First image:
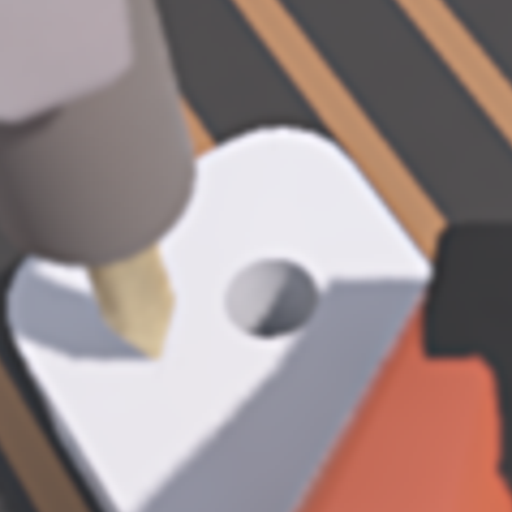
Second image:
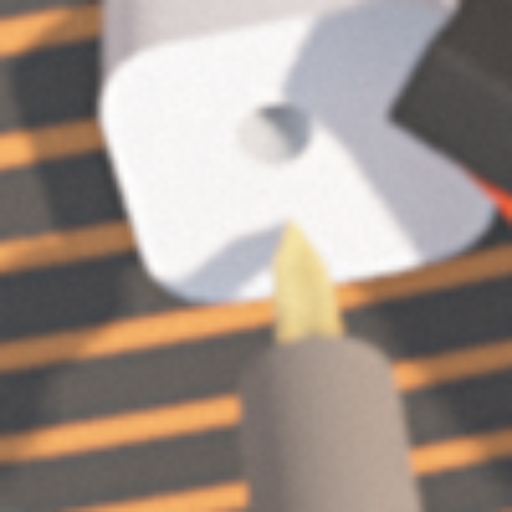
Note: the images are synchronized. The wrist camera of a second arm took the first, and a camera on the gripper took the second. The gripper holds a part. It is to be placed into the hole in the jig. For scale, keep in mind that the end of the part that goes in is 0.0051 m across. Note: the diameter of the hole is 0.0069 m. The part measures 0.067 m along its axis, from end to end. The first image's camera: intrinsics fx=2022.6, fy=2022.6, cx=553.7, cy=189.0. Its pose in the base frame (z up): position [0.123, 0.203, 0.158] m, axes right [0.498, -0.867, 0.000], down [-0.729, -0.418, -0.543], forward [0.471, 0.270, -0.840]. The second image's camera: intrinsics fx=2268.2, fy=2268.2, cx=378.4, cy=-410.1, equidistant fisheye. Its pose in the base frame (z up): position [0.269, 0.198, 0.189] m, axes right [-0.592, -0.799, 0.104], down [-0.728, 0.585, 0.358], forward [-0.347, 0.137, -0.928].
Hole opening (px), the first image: x=271, y=297
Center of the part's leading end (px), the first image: x=157, y=356
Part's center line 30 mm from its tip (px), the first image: x=72, y=117
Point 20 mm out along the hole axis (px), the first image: x=234, y=142
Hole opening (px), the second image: x=274, y=135
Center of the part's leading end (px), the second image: x=293, y=220
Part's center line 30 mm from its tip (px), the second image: x=325, y=454
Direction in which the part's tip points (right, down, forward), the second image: [-0.11, -0.36, 0.93]
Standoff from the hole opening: 0.2 mm
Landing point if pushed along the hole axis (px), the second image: x=293, y=219
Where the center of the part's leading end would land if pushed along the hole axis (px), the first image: x=157, y=357
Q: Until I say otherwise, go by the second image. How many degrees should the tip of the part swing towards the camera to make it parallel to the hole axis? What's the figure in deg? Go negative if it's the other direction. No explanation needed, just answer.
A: 0
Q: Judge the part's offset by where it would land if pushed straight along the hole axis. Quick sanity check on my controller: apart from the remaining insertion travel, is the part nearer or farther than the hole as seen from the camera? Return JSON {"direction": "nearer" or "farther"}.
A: {"direction": "farther"}
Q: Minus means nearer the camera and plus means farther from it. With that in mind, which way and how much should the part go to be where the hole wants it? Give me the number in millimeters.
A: -9.1 mm
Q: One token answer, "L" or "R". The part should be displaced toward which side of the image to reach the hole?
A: L
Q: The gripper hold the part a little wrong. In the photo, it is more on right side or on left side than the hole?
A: Right side
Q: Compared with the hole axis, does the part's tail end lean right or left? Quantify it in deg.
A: 0 degrees
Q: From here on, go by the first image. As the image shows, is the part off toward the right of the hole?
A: No
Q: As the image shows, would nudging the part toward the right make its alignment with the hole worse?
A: No
